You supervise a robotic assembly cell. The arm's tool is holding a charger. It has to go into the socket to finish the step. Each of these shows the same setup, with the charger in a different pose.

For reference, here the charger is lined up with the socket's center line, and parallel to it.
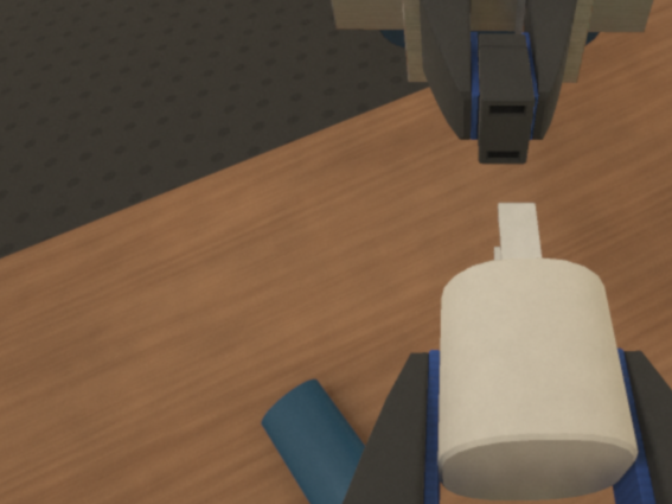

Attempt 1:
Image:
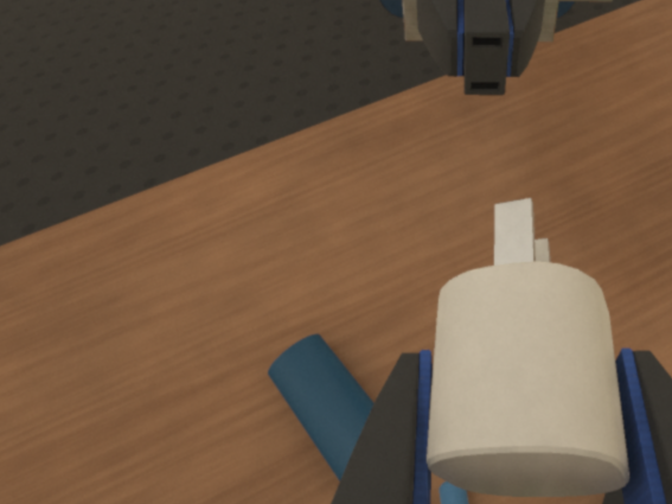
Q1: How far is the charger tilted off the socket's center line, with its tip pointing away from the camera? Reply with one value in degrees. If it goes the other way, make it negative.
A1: -6
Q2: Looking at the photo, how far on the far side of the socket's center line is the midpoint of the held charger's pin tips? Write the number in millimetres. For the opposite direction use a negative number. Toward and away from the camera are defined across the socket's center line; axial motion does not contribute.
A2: -2
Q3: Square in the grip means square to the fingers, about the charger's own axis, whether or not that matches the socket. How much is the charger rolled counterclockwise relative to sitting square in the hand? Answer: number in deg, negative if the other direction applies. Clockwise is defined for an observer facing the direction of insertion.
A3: 20
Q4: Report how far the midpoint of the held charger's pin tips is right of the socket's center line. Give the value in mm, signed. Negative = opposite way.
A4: 5
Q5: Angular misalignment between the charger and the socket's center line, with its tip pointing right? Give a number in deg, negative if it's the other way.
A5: 4
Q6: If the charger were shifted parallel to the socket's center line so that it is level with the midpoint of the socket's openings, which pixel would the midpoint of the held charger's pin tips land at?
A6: [504, 57]

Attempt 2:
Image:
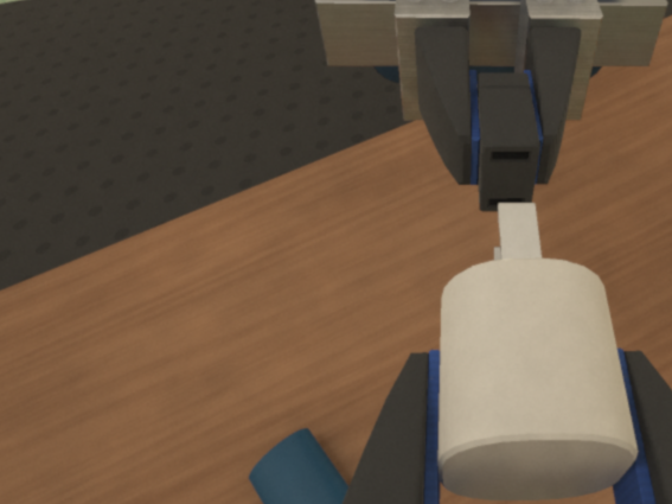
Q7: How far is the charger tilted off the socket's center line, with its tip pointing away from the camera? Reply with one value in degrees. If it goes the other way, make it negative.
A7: -2
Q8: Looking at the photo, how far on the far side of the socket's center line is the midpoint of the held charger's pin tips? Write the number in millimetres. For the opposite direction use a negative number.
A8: 0
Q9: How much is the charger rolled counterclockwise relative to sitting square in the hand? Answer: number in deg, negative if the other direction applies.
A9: 0
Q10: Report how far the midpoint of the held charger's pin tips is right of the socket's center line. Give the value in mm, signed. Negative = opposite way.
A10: 0
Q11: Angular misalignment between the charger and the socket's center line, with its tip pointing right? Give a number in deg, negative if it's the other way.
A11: 1
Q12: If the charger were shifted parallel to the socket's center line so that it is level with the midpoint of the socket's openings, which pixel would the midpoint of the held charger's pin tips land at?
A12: [508, 181]

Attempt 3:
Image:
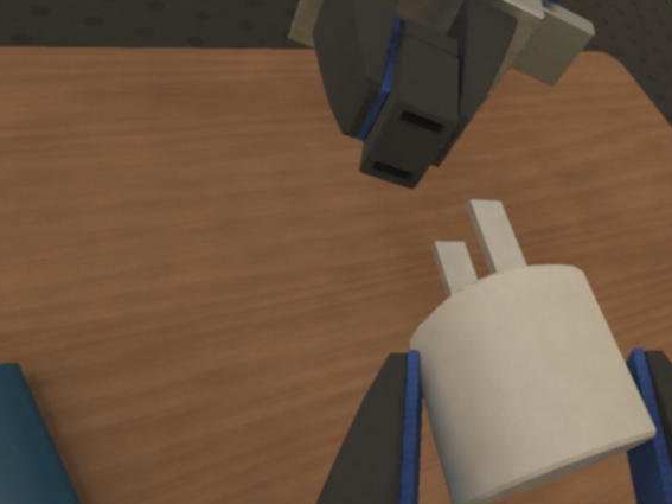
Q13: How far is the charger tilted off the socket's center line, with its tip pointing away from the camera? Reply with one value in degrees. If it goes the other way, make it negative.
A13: -8
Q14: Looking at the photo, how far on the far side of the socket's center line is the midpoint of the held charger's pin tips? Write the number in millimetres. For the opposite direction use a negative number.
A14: 9
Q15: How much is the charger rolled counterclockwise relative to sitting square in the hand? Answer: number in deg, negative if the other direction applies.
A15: -30
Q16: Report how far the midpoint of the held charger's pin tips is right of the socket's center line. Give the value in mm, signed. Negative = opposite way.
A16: 10
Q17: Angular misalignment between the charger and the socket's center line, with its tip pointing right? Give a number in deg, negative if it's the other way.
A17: -17
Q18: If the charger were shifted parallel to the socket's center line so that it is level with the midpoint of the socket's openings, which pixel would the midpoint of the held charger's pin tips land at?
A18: [463, 188]

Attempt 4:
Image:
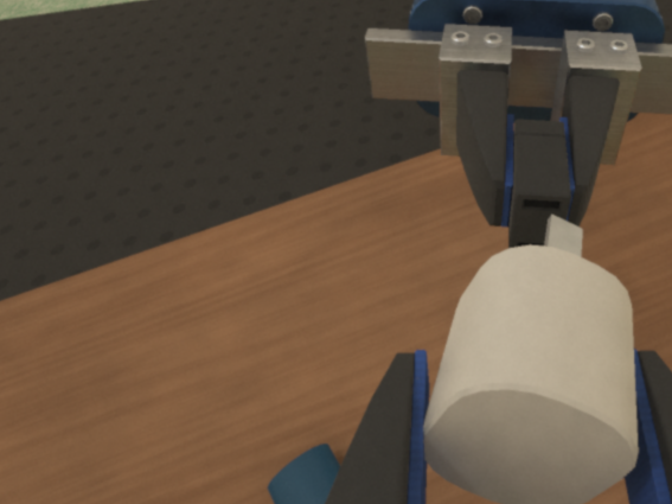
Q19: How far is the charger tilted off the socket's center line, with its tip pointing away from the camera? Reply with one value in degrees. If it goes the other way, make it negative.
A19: 8
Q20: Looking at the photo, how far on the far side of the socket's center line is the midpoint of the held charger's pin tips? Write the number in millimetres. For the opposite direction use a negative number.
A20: -3
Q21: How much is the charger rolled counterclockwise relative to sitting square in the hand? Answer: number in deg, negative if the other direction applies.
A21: -22
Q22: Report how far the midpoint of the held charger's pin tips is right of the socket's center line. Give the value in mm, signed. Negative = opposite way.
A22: 2
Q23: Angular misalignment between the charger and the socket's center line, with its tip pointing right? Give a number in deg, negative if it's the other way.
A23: 7
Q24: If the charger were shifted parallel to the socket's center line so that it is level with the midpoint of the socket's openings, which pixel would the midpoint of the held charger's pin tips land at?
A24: [547, 217]
